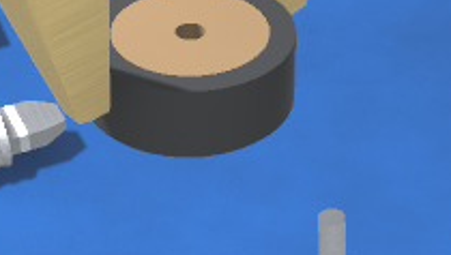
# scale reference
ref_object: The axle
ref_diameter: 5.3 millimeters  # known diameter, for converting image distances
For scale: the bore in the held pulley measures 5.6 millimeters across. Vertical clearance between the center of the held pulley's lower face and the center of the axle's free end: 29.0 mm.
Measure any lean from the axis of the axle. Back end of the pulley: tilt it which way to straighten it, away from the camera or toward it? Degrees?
Toward the camera, 2°
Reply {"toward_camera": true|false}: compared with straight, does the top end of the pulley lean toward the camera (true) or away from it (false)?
{"toward_camera": false}
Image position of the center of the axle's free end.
[331, 217]
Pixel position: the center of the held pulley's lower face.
[190, 98]
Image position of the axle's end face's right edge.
[344, 216]
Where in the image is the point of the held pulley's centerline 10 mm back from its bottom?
[190, 54]
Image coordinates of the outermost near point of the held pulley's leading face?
[190, 160]
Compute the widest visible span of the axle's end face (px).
27
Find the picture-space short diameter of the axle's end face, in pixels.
17
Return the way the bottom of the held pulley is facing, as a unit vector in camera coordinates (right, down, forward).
[-0.08, 0.86, 0.50]
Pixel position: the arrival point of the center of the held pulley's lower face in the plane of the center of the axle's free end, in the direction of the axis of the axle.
[198, 218]
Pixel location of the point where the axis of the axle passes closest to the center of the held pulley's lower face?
[327, 97]
